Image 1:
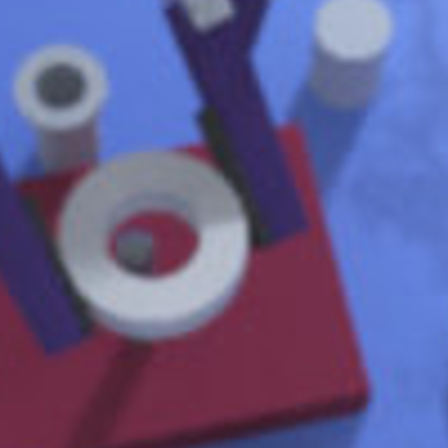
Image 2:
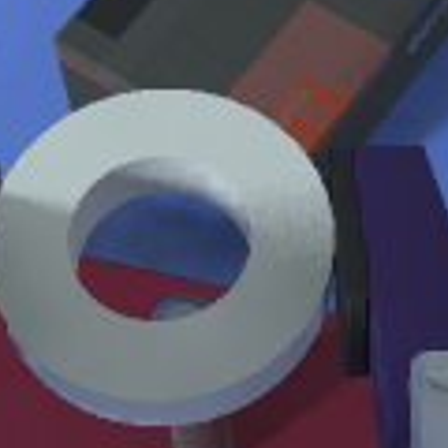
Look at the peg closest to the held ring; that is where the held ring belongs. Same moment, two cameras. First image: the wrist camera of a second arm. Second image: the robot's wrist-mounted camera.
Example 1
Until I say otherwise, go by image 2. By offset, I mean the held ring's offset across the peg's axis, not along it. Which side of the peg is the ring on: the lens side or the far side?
the far side
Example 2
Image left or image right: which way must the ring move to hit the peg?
Image right
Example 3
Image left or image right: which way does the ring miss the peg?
Image left
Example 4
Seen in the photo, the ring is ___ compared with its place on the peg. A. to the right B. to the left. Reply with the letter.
B
